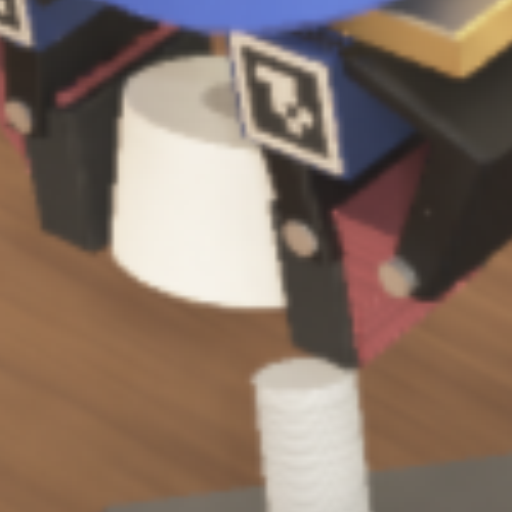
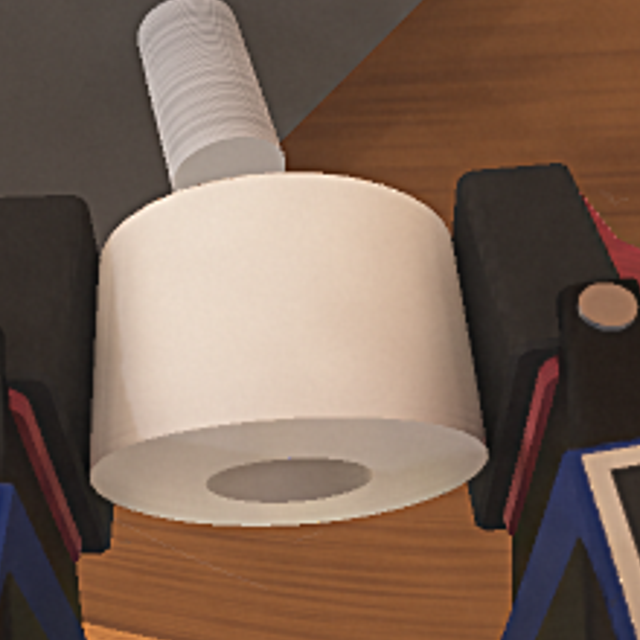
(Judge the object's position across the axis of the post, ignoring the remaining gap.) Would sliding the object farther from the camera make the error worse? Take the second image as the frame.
No
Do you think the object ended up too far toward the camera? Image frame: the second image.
Yes
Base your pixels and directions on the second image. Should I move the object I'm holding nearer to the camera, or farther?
I should move it farther.
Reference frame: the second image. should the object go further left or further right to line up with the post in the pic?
further left
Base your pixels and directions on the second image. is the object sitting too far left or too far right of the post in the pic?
too far right
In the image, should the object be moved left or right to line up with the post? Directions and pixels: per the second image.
Left
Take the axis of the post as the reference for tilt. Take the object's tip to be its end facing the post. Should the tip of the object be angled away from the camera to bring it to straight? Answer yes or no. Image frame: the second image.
yes
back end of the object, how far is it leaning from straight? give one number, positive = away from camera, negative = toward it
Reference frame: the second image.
+2°
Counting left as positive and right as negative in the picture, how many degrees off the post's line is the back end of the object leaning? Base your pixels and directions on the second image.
12°
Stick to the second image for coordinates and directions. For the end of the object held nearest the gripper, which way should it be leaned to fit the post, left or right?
right
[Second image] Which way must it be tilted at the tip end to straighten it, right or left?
left
